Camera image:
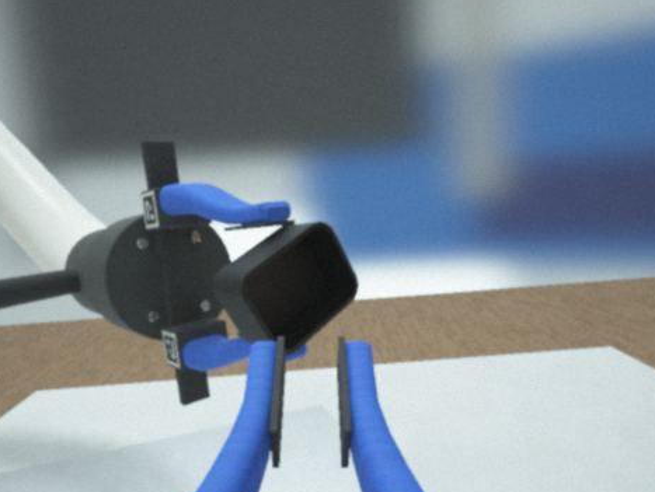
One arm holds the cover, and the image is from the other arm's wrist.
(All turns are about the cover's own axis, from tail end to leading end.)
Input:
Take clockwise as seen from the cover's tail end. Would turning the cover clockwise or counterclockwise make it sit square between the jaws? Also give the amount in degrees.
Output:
25.4° counterclockwise
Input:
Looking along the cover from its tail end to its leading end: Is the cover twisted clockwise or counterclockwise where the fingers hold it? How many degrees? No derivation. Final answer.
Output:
25.4° clockwise
